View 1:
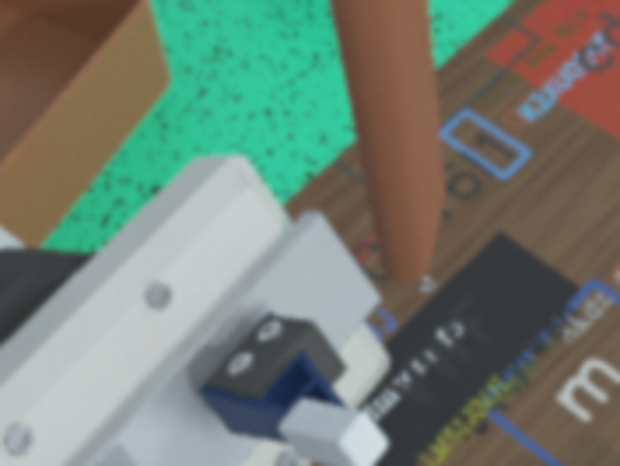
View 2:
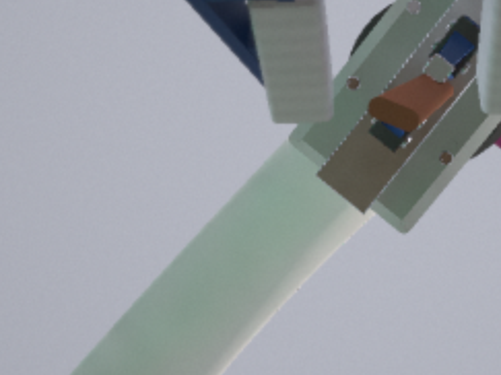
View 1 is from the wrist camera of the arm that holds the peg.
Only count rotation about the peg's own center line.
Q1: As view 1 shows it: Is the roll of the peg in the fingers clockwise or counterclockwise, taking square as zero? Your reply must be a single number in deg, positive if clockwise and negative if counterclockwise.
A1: 16.6
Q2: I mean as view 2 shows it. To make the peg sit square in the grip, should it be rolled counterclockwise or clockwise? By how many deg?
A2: clockwise, 16.6°
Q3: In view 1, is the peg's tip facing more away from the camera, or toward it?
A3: away
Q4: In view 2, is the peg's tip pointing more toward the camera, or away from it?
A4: toward
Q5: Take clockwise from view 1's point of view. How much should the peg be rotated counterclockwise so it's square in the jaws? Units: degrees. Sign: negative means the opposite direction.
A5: 16.6
